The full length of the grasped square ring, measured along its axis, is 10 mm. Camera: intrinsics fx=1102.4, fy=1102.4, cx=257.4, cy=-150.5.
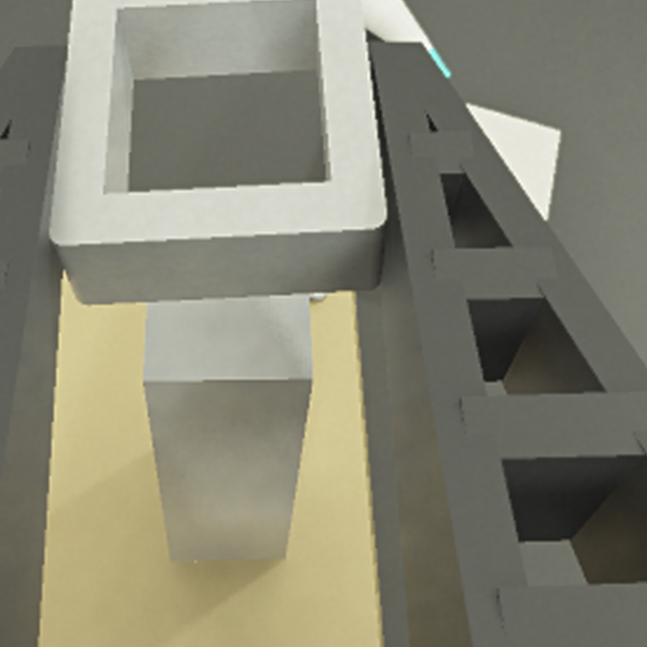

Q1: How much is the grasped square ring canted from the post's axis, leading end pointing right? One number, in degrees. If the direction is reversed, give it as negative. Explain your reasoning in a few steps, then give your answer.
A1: Leading end at (226, 158)
10 mm back along its center line: (216, 88)
If it were straight, that would be at (226, 88)
The difference has a component of 9.8 px left
At about 13.95 px/mm, that's 9.8 / 13.95 = 0.7 mm
Its upper end leans asin(0.7 / 10) = 4° that way, so its leading end points right
Answer: 4
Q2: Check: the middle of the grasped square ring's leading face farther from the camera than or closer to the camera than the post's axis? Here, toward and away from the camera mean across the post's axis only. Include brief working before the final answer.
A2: Leading end at (226, 158), post at (228, 295)
Gap along the axis ≈ 9.5 mm
Pushed straight on, it lands at (226, 215)
Its miss has a component of 79.9 px farther from the camera
Scale that way ≈ 11.79 px/mm
Offset = 79.9 / 11.79 = 6.8 mm
Answer: Farther
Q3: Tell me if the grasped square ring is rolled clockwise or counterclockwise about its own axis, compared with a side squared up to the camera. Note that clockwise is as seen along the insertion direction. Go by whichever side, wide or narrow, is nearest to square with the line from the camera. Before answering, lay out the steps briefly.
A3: Across its leading end, its midline runs from (85, 166) to (368, 150)
Square to the camera, that would run from (85, 181) to (365, 136)
So it's rolled about 7° clockwise
Answer: Clockwise
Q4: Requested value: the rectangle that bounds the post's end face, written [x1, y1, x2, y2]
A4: [142, 217, 313, 381]
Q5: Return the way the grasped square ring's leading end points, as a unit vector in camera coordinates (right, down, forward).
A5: [0.05, 0.70, 0.71]
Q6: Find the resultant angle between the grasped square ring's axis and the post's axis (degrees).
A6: 4
